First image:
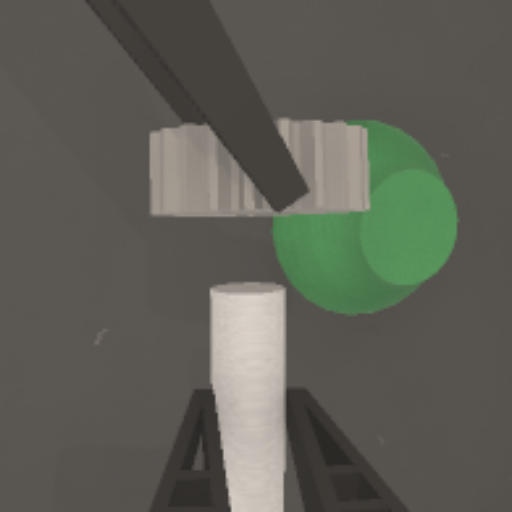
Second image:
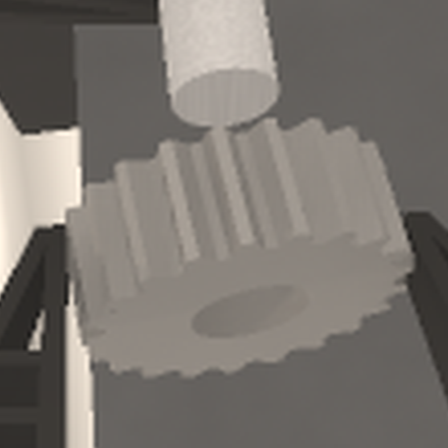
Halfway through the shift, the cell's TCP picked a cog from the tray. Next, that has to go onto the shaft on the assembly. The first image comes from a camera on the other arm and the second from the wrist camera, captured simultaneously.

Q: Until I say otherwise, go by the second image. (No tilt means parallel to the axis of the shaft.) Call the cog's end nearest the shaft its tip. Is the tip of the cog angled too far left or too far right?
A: Too far left
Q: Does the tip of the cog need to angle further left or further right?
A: Further right
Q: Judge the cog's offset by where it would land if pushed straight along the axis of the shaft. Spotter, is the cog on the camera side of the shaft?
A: No
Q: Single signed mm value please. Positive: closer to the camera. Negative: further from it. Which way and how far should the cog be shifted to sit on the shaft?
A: 1.8
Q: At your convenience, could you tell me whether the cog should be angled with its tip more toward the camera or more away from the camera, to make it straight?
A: Away
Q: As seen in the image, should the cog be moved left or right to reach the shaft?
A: Right
